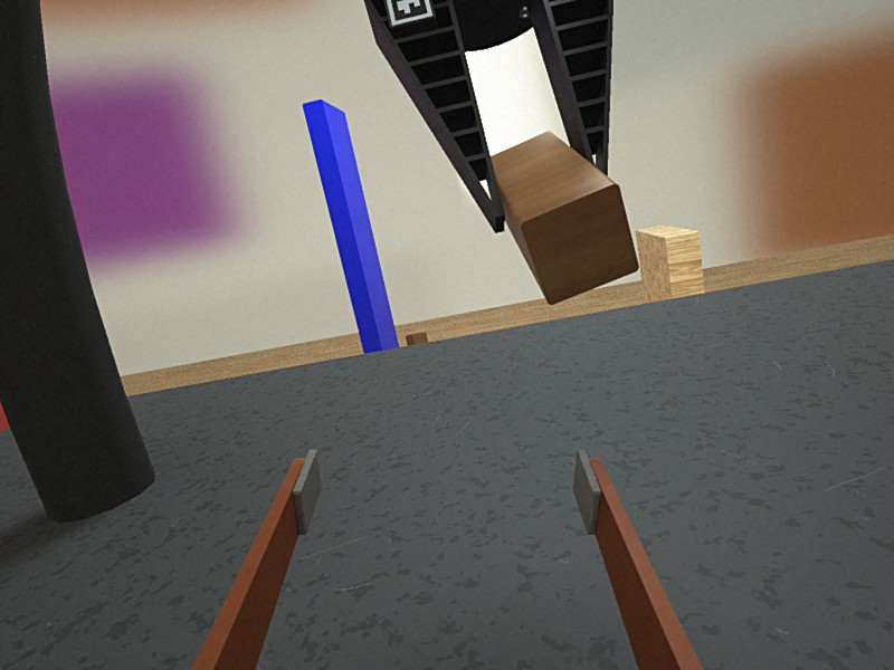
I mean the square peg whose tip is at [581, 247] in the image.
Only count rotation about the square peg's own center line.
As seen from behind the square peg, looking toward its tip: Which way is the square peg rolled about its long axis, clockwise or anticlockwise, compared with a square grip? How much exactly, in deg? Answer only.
Clockwise, 11°
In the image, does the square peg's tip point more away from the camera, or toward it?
Toward
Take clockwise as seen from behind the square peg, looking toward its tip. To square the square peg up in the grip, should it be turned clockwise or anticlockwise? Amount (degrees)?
Anticlockwise, 11°
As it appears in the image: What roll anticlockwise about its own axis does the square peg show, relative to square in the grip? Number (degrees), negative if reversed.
11
